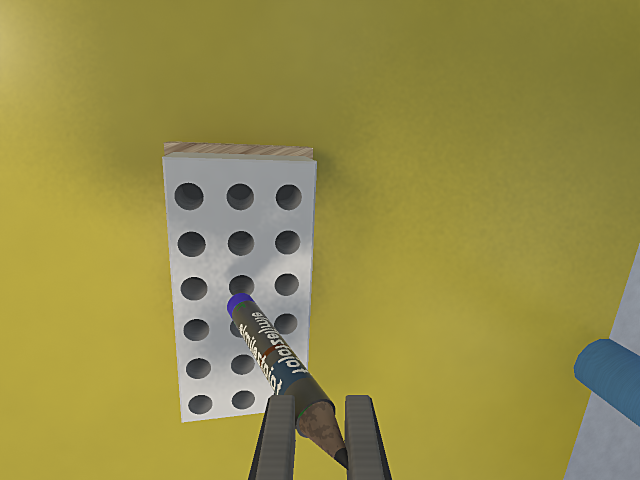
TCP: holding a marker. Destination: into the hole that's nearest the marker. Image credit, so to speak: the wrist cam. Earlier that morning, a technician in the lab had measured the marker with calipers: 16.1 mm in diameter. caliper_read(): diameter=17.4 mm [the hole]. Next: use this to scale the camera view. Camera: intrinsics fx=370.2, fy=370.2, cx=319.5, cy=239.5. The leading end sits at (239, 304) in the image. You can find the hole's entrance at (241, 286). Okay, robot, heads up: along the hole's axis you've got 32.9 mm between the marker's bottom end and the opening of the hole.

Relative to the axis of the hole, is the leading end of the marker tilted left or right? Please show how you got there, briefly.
Leading end at (239, 304)
50 mm back along its center line: (267, 345)
If it were straight, that would be at (241, 352)
The difference has a component of 26.4 px right
At about 2.11 px/mm, that's 26.4 / 2.11 = 12.5 mm
Its back end leans asin(12.5 / 50) = 14° that way, so its leading end points left
So: Left

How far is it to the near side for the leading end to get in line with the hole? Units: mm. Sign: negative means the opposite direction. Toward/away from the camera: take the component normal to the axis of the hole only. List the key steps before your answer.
Leading end at (239, 304), hole at (241, 286)
Gap along the axis ≈ 32.9 mm
Pushed straight in, it lands at (239, 283)
Its miss has a component of 3.8 px to the near side
Scale that way ≈ 1.34 px/mm
Offset = 3.8 / 1.34 = 2.8 mm
So: -2.8

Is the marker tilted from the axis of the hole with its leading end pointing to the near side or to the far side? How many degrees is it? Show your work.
Leading end at (239, 304)
50 mm back along its center line: (267, 345)
If it were straight, that would be at (241, 352)
The difference has a component of 2.0 px to the near side
At about 1.8 px/mm, that's 2.0 / 1.8 = 1.1 mm
Its back end leans asin(1.1 / 50) = 1° that way, so its leading end points to the far side
So: 1° to the far side

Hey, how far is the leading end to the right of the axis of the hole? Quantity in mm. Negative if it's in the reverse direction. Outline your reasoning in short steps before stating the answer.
Leading end at (239, 304), hole at (241, 286)
Gap along the axis ≈ 32.9 mm
Pushed straight in, it lands at (239, 283)
Its miss has a component of 2.5 px left
Scale that way ≈ 1.49 px/mm
Offset = 2.5 / 1.49 = 1.7 mm
So: -1.7
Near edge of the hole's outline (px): (241, 275)
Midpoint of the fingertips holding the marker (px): (319, 418)
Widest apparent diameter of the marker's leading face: 24 px
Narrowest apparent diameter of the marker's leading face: 20 px
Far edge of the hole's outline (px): (242, 298)
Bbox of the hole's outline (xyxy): [228, 275, 254, 298]
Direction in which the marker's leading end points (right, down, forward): [-0.45, -0.25, 0.86]
